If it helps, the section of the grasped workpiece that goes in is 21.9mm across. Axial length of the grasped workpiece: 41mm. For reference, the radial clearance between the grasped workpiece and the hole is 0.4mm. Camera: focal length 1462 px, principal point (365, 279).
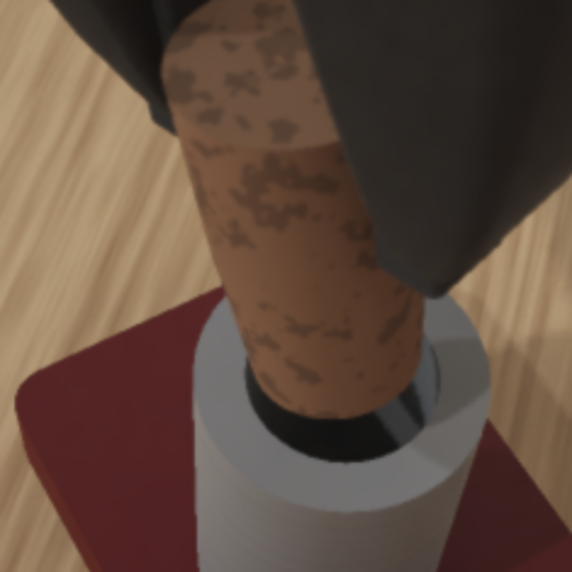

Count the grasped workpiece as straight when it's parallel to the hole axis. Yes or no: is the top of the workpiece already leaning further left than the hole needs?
yes

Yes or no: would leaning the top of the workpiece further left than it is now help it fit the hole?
no

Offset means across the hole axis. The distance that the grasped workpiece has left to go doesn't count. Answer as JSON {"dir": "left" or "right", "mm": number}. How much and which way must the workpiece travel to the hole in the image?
{"dir": "right", "mm": 1.1}

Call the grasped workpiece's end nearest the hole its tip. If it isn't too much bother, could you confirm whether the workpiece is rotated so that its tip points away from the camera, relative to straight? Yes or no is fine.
No

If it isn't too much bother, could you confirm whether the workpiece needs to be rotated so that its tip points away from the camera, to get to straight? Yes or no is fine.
Yes

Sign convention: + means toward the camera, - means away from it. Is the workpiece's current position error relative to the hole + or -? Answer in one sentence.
The error is +.

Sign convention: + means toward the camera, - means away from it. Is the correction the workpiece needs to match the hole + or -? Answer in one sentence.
The correction is -.

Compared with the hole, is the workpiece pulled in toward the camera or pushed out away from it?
Pulled in
